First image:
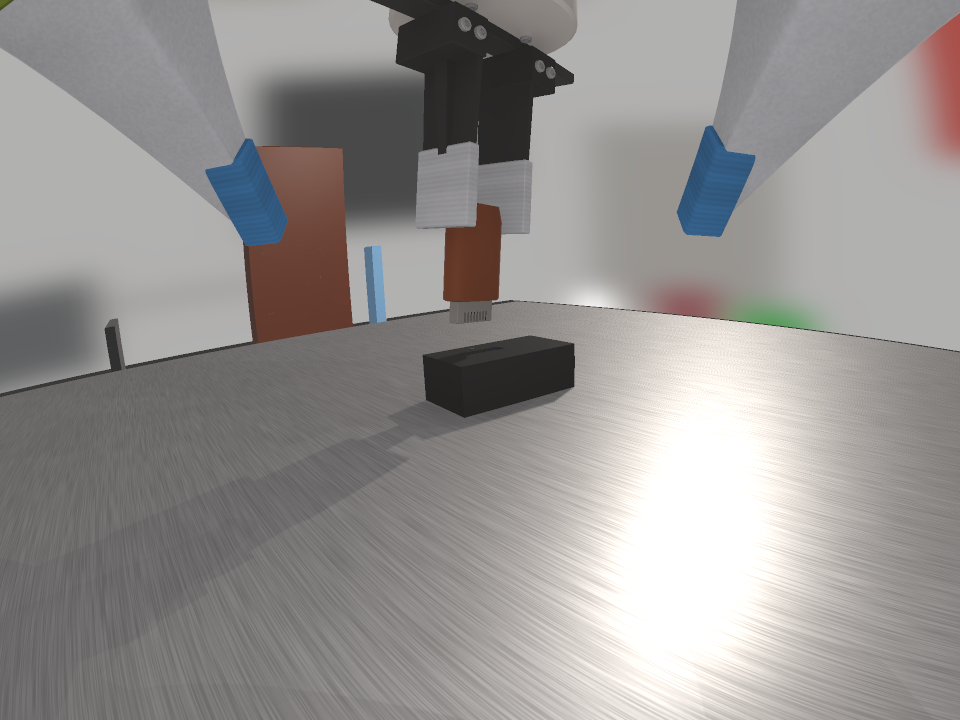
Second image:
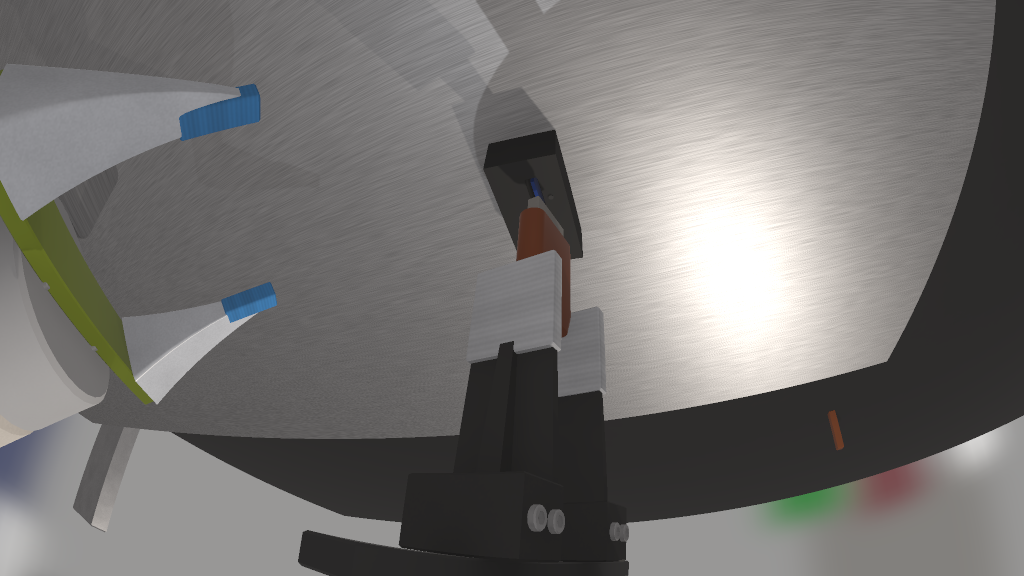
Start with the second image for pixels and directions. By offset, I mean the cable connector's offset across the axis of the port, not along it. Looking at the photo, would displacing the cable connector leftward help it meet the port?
Yes

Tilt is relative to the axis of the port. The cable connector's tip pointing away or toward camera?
toward

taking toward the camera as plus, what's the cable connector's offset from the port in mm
+1.8 mm

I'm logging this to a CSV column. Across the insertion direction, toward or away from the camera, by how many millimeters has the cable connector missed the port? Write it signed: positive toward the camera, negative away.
1.8

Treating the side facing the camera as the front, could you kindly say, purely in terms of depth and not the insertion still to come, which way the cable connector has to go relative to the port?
Toward the back

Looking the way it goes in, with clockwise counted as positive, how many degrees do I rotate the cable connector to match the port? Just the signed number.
+14

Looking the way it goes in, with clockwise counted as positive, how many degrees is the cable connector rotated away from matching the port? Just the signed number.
-14

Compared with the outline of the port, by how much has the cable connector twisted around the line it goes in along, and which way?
Anticlockwise, 14°.
